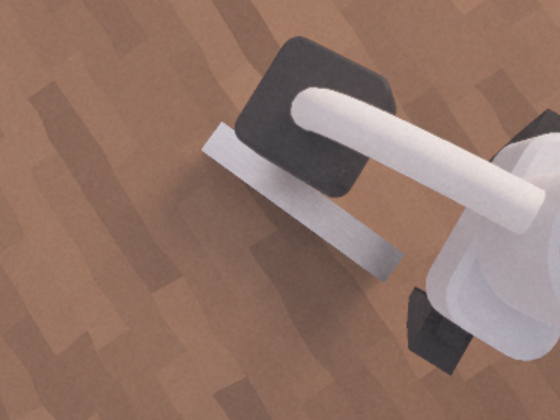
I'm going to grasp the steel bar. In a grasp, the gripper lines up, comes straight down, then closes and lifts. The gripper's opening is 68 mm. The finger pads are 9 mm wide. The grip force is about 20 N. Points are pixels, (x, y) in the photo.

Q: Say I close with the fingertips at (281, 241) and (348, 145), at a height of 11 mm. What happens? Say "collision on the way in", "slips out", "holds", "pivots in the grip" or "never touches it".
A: holds
